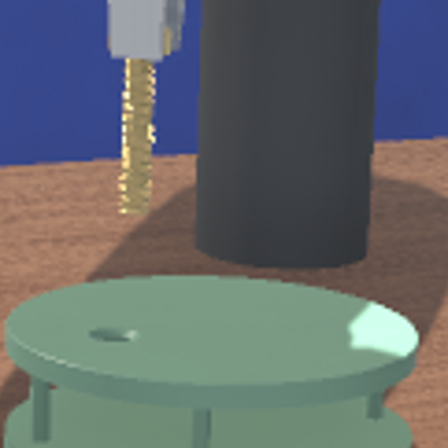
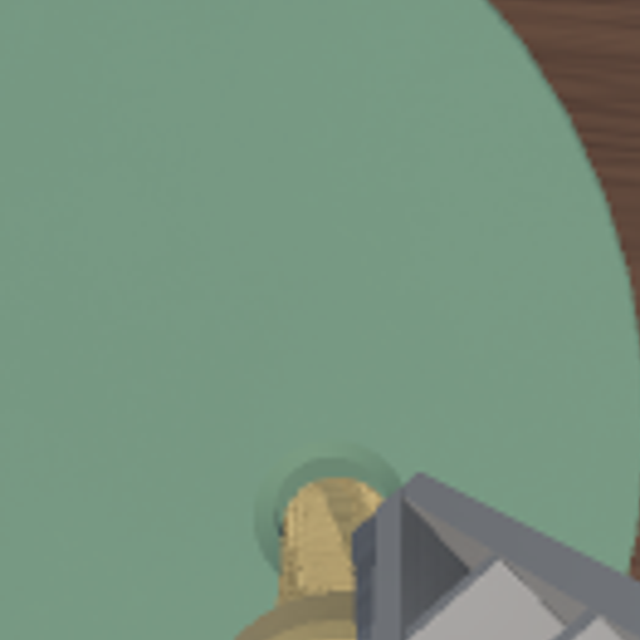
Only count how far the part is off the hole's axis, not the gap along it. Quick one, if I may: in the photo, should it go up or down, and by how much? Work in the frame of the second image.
Down, 7 mm
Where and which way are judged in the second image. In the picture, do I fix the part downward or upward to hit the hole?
Fix it downward in the picture.
